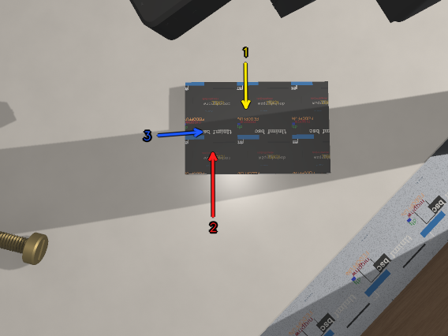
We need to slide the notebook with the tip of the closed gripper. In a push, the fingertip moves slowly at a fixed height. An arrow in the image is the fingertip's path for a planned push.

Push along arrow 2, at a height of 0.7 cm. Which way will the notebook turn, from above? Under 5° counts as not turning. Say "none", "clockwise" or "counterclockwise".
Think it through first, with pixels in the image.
The push goes from (213, 216) to (212, 153).
In the image, it goes mostly up.
The center of mass is at (256, 128).
The push's line passes left of the center of mass.
Pushing up, left of the center of mass, turns it clockwise.
Answer: clockwise
